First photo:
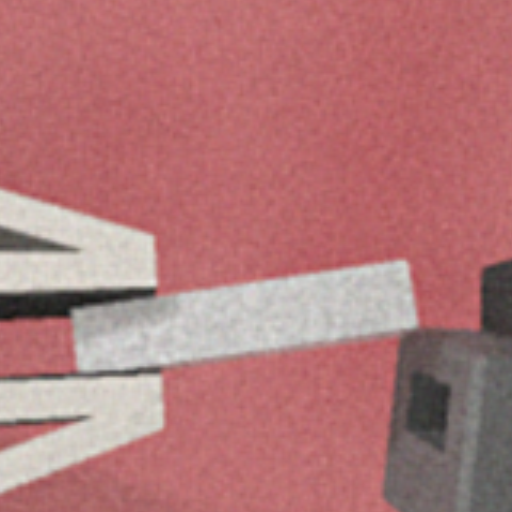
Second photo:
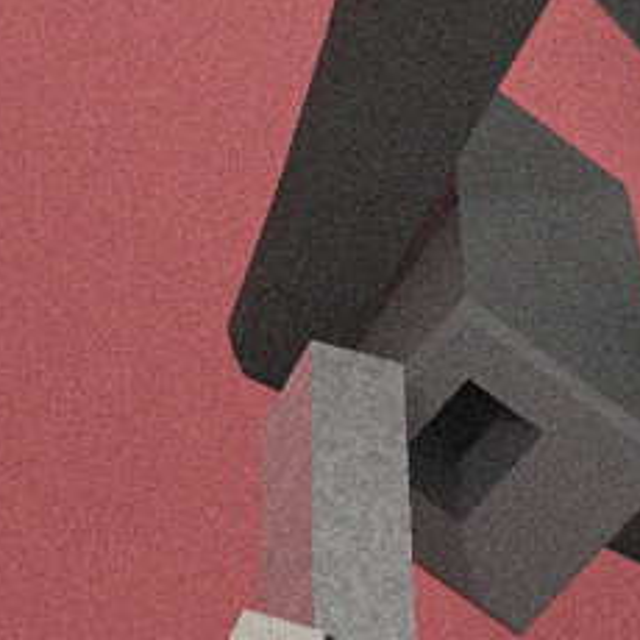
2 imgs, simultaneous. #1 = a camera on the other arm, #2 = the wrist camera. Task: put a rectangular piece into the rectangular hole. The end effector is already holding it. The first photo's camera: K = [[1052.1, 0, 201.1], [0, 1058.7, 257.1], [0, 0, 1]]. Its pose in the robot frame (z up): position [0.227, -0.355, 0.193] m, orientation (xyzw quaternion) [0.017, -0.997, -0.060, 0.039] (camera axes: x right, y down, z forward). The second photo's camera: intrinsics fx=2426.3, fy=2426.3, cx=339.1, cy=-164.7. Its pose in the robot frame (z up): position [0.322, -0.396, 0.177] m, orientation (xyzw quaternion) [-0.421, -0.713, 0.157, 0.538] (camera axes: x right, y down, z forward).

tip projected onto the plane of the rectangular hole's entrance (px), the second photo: (332, 369)
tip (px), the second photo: (331, 393)
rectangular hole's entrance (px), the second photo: (464, 451)
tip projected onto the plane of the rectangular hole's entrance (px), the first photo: (436, 301)
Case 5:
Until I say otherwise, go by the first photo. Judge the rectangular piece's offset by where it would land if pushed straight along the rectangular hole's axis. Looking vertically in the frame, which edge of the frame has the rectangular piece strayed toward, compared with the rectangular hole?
The top edge
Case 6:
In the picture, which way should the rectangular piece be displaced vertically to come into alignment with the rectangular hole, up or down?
Down
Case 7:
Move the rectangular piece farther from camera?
Yes
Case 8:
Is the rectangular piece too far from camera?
No
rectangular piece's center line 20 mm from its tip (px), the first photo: (200, 329)
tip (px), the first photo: (406, 298)
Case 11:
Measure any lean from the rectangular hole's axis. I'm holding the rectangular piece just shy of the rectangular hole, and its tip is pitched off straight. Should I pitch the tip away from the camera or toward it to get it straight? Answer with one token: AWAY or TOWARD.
AWAY
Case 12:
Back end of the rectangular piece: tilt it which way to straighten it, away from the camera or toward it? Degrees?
Toward the camera, 17°
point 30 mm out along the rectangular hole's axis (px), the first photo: (120, 396)
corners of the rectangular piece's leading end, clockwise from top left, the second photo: (311, 340), (402, 363), (351, 445), (262, 422)
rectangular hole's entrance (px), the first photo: (427, 409)
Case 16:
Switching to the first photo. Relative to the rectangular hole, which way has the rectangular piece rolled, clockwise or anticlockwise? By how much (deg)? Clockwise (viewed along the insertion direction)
anticlockwise, 16°
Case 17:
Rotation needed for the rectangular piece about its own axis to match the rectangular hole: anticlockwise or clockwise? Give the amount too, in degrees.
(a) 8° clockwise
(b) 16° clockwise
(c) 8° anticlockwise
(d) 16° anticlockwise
b
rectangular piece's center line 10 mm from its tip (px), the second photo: (334, 524)
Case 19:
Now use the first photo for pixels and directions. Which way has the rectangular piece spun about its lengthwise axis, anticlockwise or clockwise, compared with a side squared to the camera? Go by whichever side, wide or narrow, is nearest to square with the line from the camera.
anticlockwise
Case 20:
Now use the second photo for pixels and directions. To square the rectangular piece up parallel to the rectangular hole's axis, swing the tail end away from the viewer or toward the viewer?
toward
